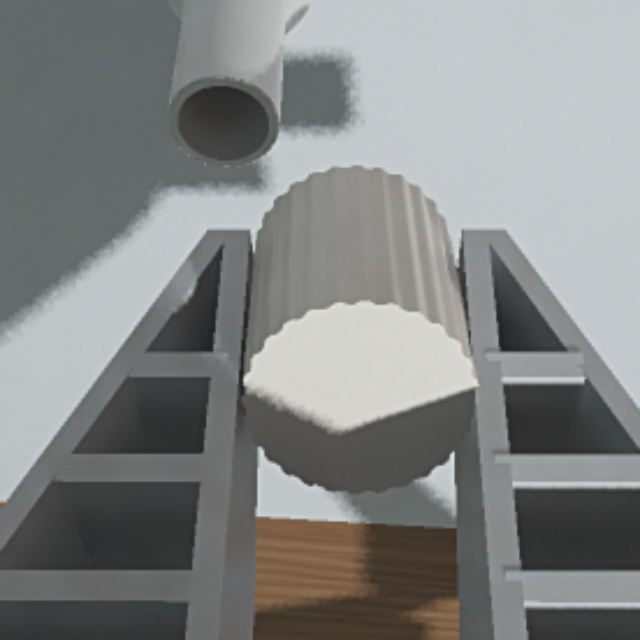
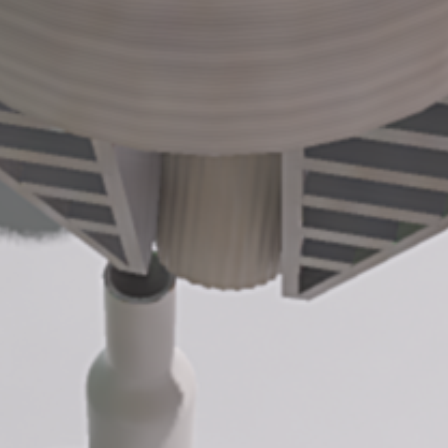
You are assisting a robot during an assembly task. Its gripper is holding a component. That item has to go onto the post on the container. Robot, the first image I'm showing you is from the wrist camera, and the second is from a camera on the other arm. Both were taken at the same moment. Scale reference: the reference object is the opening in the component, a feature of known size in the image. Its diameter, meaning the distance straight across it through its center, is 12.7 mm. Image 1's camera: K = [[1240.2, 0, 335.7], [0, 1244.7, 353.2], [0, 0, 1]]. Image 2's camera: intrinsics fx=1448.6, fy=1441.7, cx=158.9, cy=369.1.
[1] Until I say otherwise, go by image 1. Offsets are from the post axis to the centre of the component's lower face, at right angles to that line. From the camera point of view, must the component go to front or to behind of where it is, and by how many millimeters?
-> To front, 3.6 mm
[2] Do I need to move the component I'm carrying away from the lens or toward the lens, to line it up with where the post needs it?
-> I need to move it toward the lens.
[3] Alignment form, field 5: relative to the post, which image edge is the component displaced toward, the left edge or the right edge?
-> Right edge
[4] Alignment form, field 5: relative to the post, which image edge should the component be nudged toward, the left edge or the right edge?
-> Left edge
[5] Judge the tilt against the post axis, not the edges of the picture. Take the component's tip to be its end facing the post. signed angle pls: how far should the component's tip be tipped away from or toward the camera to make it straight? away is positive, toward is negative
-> -14°
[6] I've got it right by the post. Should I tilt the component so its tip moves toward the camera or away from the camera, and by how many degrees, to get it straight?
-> Tip toward the camera, 14°
